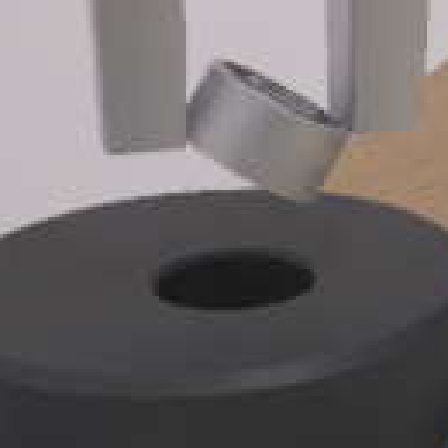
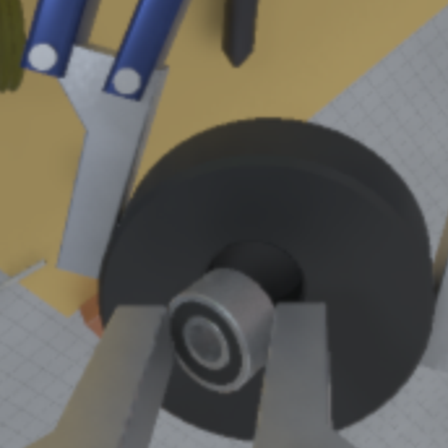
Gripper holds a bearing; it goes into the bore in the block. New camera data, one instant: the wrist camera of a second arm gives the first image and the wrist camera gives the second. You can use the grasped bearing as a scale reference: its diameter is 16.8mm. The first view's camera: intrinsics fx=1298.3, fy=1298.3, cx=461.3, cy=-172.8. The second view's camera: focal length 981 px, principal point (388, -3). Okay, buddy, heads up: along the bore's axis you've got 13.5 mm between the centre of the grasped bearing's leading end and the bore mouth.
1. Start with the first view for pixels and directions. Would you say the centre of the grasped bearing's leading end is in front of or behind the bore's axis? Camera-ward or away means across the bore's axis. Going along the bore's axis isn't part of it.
In front

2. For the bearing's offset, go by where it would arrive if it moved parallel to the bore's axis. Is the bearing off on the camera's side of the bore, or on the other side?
the camera's side

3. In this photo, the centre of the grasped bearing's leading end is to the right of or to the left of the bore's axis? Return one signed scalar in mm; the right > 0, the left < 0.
+1.0

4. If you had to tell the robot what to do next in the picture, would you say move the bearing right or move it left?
I'd say move it left.

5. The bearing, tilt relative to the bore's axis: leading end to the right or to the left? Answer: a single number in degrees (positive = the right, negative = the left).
-30.0
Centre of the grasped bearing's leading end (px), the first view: (245, 162)
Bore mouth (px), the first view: (236, 277)
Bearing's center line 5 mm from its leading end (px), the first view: (268, 120)
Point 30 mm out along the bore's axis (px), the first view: (235, 2)
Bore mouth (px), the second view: (253, 286)
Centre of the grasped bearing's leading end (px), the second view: (238, 316)
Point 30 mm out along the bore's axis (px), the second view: (226, 408)
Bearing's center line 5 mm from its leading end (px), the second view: (217, 333)
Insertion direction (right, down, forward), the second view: [0.00, -0.31, 0.95]
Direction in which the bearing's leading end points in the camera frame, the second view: [0.50, -0.25, 0.83]
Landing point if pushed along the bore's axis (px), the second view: (249, 268)
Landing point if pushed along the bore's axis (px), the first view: (245, 289)
